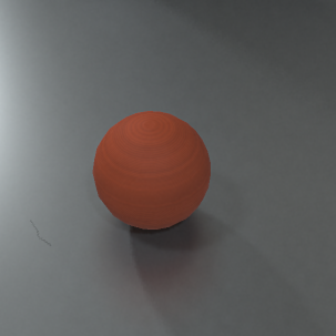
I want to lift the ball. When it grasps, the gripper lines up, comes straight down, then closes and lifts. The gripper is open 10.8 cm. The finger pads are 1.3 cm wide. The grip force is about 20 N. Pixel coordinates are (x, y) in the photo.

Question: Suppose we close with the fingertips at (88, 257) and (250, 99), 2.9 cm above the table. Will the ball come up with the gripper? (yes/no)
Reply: yes
